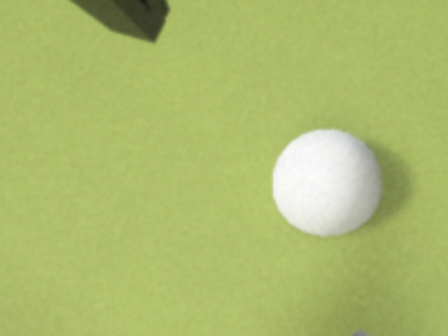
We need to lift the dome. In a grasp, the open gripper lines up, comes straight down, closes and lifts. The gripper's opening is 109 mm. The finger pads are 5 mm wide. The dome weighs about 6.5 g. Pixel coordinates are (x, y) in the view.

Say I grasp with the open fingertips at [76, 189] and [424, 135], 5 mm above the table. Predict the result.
A finger catches its edge, and pushes it aside.
